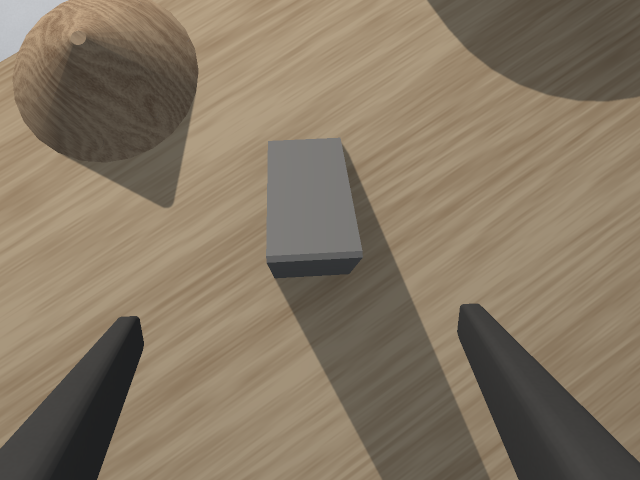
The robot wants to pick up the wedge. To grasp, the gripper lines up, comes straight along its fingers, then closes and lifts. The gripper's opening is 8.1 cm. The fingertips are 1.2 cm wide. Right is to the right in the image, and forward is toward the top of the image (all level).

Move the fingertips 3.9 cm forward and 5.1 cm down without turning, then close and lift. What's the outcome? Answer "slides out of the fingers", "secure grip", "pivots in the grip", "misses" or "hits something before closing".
secure grip

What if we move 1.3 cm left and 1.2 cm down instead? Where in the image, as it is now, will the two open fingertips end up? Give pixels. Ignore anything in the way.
(108, 331) and (400, 320)

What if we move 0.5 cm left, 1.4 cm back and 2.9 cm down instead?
(151, 378) and (418, 367)
